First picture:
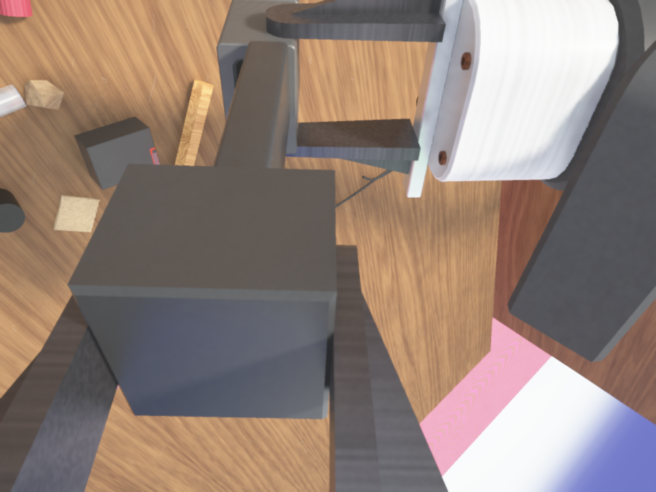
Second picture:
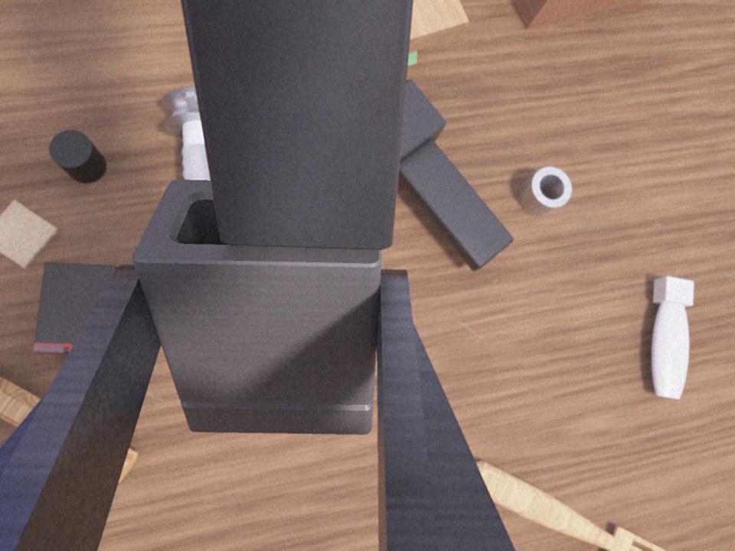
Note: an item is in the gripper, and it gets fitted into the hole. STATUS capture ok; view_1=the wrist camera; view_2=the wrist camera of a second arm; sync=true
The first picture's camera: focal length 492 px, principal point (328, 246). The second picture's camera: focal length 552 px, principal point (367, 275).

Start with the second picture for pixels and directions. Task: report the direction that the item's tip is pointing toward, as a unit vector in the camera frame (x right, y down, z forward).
[-0.04, 0.76, 0.65]
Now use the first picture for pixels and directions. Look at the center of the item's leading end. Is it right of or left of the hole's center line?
Right
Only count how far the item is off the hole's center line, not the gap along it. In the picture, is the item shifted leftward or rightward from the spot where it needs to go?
It's shifted rightward.
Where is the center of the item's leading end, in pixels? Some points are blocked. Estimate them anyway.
(270, 82)
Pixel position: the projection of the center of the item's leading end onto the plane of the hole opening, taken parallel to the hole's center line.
(270, 82)
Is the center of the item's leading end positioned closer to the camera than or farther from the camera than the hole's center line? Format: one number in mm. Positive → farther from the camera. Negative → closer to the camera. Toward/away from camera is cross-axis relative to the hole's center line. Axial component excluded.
-7.9
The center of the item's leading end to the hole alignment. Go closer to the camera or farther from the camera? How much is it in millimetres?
7.9 mm farther
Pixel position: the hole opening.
(259, 103)
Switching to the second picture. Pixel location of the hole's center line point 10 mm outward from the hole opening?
(260, 164)
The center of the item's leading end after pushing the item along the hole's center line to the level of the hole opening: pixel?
(309, 232)
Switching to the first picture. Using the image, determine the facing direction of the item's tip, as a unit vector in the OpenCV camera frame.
[0.00, -0.70, 0.71]
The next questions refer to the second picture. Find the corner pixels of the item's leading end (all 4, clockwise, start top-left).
(239, 211), (383, 216), (384, 250), (228, 245)
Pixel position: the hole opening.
(266, 217)
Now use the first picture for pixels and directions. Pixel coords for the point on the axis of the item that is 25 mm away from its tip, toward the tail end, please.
(262, 126)
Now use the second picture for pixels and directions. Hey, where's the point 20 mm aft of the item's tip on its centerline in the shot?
(304, 110)
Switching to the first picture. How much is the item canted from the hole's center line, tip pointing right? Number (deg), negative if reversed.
1
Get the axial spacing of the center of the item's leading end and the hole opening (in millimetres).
0.4
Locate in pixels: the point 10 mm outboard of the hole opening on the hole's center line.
(257, 120)
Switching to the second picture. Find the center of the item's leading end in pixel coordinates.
(309, 230)
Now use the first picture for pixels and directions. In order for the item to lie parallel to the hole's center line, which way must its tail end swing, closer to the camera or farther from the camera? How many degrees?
1° farther
